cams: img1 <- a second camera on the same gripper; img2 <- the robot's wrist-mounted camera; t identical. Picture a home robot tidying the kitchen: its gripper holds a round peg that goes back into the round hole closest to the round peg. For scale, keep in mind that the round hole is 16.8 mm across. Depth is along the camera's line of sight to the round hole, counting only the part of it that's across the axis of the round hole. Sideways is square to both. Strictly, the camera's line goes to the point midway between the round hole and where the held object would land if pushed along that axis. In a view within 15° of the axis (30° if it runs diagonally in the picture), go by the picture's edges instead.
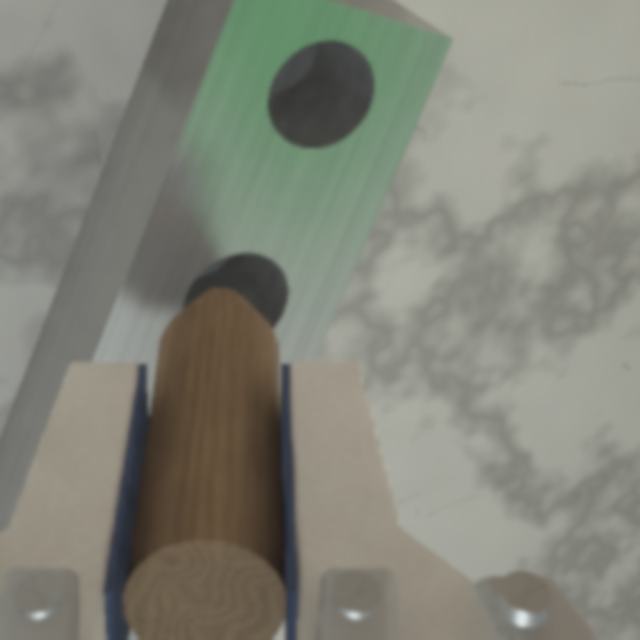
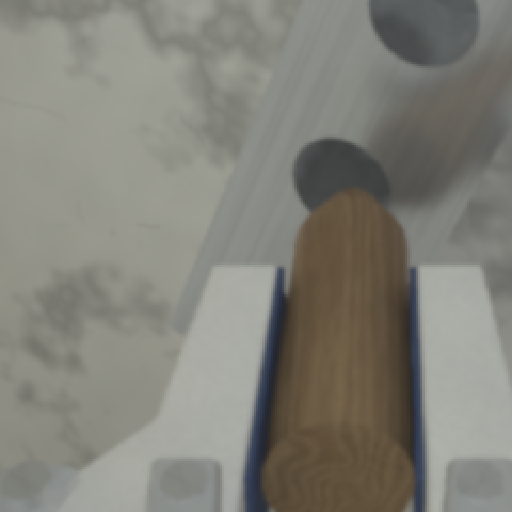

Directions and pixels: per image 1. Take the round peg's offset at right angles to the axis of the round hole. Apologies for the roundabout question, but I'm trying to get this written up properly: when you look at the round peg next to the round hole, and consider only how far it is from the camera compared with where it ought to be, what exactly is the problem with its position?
It's too close to the camera
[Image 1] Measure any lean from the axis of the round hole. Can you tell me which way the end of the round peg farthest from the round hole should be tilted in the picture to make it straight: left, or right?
Right
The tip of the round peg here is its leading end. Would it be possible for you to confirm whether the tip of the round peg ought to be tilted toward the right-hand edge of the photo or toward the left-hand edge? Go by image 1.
It ought to be tilted toward the left-hand edge.
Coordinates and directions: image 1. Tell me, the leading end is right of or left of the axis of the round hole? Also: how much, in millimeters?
2.3 mm left
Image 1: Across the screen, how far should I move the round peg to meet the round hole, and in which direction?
2.3 mm to the right
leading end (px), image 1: (221,308)
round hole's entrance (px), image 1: (236,303)
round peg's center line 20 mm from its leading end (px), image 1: (216,403)
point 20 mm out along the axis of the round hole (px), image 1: (286,387)
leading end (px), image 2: (353,208)
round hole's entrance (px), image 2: (340,185)
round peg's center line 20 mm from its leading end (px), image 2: (348,295)
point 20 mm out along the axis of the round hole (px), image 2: (285,262)
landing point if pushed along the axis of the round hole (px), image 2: (360,198)
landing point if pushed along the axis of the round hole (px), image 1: (215,298)
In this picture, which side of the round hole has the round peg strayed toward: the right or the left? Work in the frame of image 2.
It has strayed toward the right.
